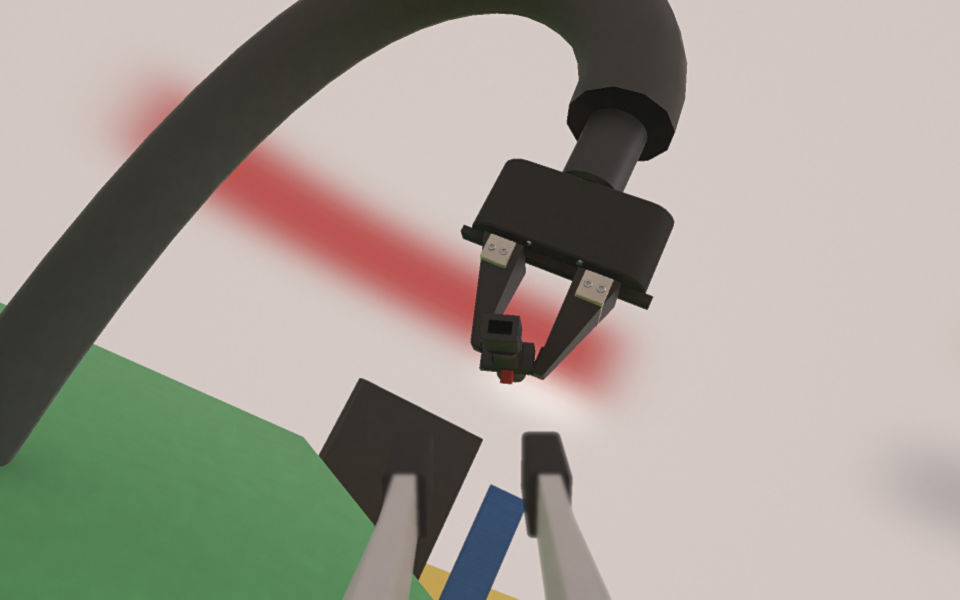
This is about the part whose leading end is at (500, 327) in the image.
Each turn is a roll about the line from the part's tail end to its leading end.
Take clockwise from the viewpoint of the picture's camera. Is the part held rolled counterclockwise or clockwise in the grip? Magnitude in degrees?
Counterclockwise, 18.7 degrees
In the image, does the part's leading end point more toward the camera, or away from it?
Toward
